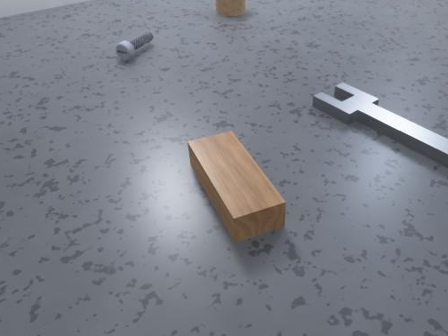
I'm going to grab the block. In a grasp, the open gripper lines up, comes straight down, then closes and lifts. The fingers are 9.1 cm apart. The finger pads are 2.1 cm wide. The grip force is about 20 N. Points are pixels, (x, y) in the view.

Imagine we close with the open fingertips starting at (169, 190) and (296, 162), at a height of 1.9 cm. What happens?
It's held firmly, and lifts cleanly.
